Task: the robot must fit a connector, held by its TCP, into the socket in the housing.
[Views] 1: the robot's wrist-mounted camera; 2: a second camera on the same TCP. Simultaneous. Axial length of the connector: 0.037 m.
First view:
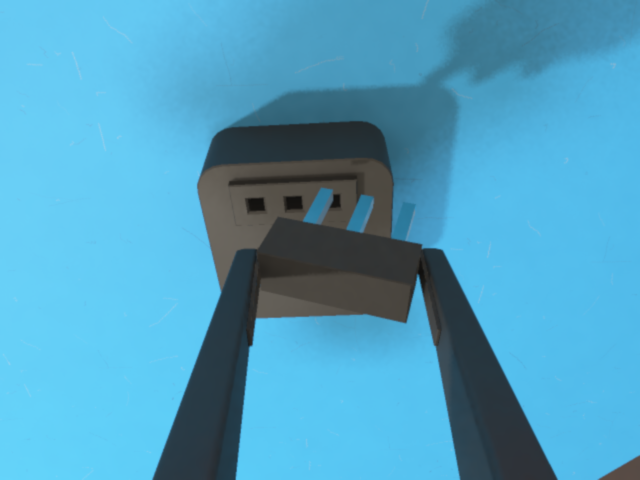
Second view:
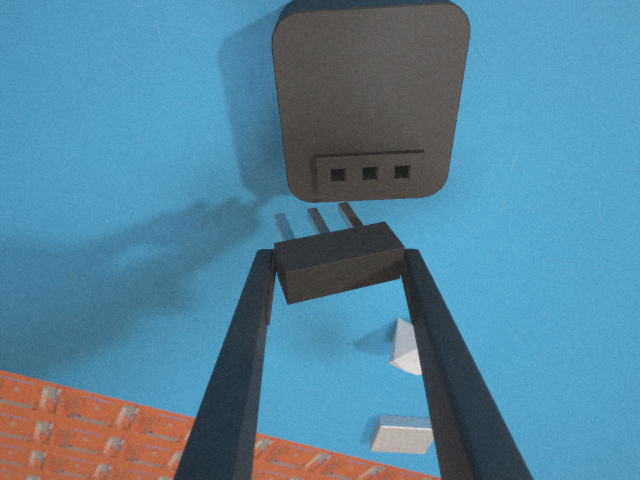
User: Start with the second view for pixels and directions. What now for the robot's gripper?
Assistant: Tilt the connector's tail end 18 deg left, pivoting on its leading end. Twist it 3 deg counterclockwise, as seen from its tail end. Shift the connector 22.2 mm right and 7.1 mm to the near side. Then slide it straight in.
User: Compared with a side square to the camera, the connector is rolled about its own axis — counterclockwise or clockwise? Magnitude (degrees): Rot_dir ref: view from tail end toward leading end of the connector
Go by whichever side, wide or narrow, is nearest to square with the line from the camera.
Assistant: Clockwise, 23 deg
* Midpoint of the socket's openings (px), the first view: (294, 204)
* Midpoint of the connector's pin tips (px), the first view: (367, 200)
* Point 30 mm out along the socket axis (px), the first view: (290, 268)
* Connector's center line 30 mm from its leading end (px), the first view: (338, 269)
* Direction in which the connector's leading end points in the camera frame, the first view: [0.30, -0.61, 0.73]
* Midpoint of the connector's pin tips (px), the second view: (311, 212)
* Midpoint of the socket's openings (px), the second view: (369, 174)
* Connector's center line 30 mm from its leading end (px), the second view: (339, 262)
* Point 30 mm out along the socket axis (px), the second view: (378, 221)
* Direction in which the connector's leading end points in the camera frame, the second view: [-0.30, -0.57, 0.76]
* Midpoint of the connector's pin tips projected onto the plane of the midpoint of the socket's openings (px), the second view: (312, 195)
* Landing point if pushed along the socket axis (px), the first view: (364, 179)
